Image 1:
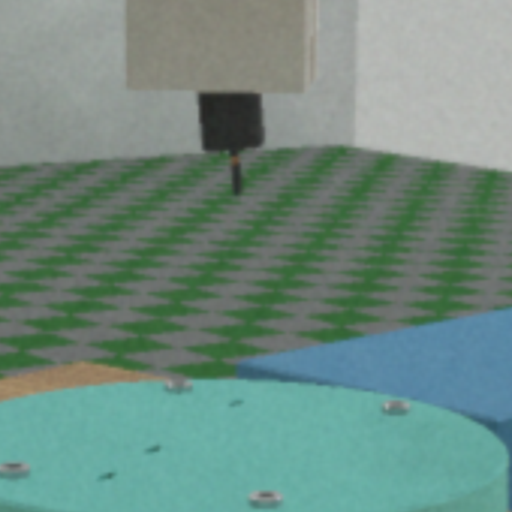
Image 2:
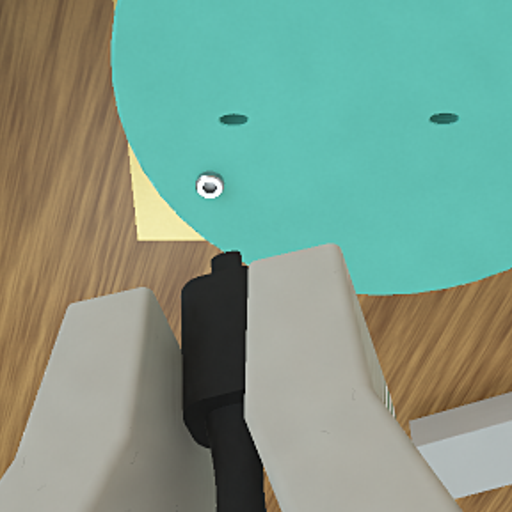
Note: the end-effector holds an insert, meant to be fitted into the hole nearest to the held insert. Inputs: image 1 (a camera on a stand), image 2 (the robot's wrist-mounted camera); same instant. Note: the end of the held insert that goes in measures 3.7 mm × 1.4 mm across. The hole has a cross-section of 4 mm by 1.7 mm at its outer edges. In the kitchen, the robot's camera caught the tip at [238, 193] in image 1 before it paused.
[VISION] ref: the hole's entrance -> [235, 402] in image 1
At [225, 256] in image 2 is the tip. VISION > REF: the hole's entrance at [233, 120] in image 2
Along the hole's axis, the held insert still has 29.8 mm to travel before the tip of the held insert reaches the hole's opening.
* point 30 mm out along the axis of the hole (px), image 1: [238, 192]
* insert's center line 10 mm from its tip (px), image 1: [231, 122]
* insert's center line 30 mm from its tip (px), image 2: [238, 467]
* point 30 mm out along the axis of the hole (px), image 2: [225, 256]
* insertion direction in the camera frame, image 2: [0.02, -0.64, 0.77]
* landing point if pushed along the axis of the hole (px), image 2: [233, 120]
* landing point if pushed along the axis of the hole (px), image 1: [235, 402]
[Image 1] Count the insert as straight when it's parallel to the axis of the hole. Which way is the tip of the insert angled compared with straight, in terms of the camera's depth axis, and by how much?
Away from the camera, 2.4°
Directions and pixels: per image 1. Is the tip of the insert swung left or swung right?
It's swung right.
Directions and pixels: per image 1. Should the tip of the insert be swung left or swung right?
It should be swung left.
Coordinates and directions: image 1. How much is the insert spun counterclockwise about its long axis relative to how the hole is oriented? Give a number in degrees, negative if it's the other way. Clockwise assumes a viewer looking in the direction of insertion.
16.5
